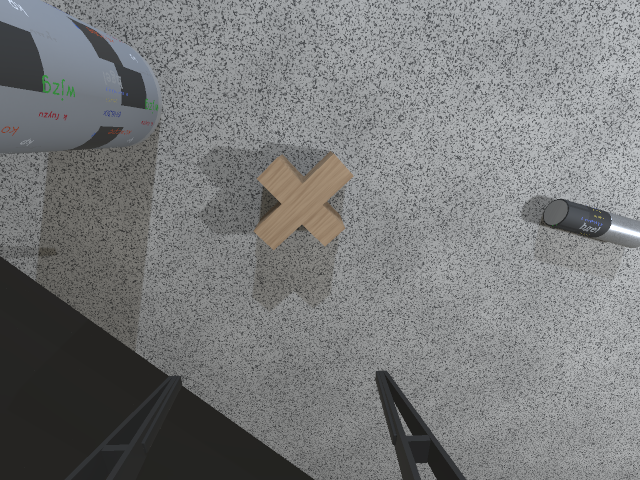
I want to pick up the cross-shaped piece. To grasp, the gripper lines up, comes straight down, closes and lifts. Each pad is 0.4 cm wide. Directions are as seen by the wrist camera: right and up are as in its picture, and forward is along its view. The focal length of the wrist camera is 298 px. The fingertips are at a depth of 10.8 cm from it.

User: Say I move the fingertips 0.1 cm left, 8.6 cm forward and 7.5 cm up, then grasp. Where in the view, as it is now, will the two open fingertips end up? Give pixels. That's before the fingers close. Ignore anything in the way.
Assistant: (242, 202) and (349, 201)

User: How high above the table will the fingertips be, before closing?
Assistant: 2.8 cm

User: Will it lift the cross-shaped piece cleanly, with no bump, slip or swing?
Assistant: Yes
